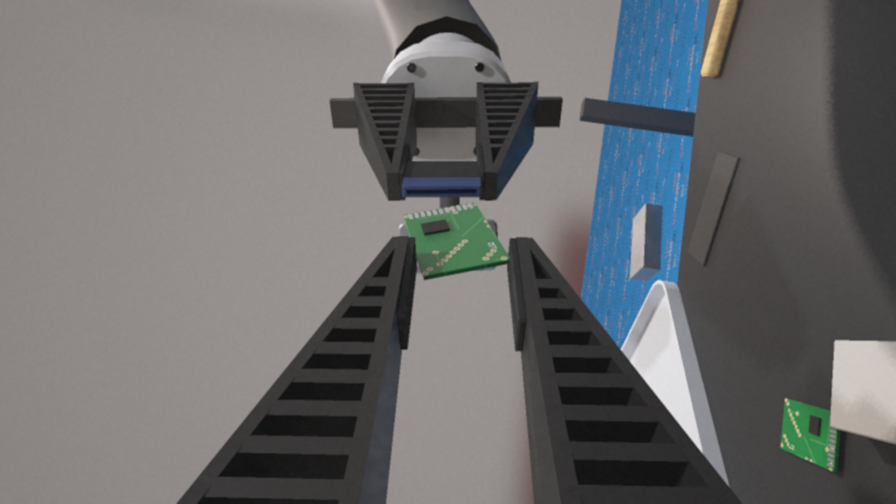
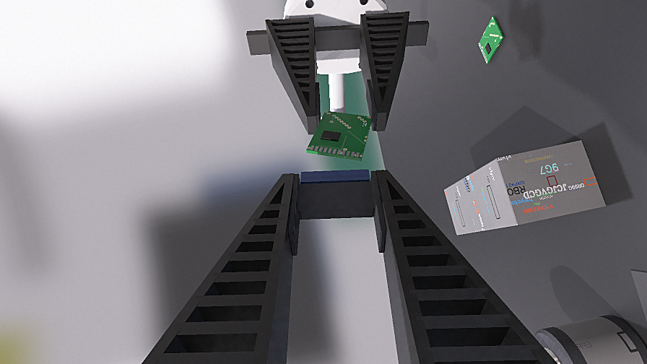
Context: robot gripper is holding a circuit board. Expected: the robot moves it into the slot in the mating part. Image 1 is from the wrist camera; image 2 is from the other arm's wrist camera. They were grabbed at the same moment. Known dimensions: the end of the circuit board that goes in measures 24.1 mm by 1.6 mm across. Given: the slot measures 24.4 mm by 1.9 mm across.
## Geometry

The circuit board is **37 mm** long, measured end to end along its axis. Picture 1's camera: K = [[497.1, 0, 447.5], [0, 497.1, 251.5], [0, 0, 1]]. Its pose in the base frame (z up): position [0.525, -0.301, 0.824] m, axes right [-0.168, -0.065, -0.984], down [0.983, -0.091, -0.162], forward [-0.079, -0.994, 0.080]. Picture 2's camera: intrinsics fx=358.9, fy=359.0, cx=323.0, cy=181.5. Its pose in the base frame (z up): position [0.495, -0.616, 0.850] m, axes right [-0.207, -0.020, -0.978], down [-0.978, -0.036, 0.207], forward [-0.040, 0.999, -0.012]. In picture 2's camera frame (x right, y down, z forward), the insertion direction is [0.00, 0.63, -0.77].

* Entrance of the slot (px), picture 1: (441, 191)
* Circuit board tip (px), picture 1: (439, 210)
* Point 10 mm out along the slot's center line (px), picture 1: (440, 204)
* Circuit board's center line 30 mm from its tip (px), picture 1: (461, 256)
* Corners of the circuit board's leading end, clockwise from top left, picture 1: (403, 214), (474, 202), (475, 206), (404, 218)
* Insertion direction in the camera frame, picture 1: [0.01, -0.53, 0.85]
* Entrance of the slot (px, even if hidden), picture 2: (334, 174)
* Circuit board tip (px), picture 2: (333, 155)
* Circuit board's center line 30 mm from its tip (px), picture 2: (346, 121)
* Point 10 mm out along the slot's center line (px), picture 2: (334, 160)
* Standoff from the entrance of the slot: 11 mm
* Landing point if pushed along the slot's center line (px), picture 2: (333, 171)
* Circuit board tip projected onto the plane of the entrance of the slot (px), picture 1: (440, 196)
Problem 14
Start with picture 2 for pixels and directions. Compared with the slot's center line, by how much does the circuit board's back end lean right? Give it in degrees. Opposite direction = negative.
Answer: 13
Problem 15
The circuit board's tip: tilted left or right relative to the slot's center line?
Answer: Left
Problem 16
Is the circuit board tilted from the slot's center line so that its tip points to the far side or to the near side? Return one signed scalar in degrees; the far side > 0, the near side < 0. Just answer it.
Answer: -1
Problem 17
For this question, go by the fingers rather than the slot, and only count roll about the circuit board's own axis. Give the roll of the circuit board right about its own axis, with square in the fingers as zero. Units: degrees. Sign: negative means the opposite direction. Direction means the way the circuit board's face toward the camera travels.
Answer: 4
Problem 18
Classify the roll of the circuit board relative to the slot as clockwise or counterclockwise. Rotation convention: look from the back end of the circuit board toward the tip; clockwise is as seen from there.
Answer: Counterclockwise
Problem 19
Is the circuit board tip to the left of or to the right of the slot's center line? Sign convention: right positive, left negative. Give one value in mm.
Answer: 0
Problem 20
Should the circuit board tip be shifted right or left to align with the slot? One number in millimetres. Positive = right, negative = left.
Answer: 0
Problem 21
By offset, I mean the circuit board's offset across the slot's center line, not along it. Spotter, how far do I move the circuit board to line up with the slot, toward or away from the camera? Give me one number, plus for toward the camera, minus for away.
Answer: -2 mm
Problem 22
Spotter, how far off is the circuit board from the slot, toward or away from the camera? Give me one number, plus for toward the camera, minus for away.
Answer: +2 mm
